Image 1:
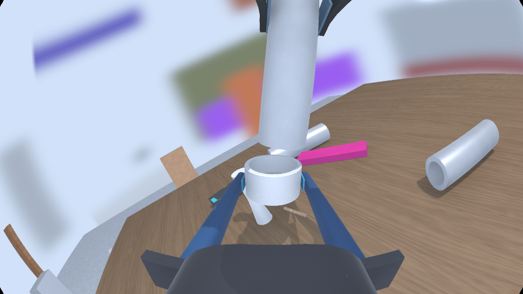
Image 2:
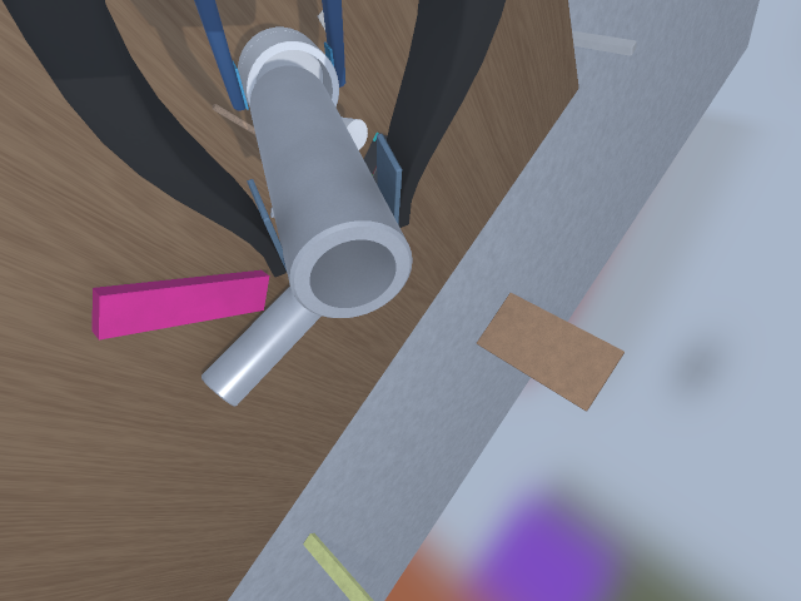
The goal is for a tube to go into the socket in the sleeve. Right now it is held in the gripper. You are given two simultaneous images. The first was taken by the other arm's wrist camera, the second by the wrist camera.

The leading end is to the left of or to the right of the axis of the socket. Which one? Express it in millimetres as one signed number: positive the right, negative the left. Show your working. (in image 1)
Leading end at (281, 142), socket at (273, 163)
Gap along the axis ≈ 19.6 mm
Pushed straight in, it lands at (281, 164)
Its miss has a component of 8.1 px to the right
Scale that way ≈ 1.15 px/mm
Offset = 8.1 / 1.15 = 7.0 mm
Final answer: 7.0
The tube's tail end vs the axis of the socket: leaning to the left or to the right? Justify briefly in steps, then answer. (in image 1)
Leading end at (281, 142)
50 mm back along its center line: (288, 81)
If it were straight, that would be at (281, 81)
The difference has a component of 6.7 px to the right
At about 1.27 px/mm, that's 6.7 / 1.27 = 5.3 mm
Its tail end leans asin(5.3 / 50) = 6° that way, so its leading end points to the left
Final answer: Right
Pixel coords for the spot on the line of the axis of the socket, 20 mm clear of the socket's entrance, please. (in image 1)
(273, 141)
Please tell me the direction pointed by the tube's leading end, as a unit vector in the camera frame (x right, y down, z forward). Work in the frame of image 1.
[-0.09, 0.95, 0.29]
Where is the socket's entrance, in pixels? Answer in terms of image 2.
(294, 92)
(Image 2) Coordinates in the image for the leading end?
(291, 107)
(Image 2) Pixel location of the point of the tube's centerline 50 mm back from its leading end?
(308, 153)
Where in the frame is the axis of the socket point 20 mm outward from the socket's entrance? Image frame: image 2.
(305, 106)
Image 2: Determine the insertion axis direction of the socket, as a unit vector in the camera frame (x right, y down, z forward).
[-0.40, -0.64, 0.65]
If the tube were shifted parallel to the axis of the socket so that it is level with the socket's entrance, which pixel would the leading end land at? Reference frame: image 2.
(281, 93)
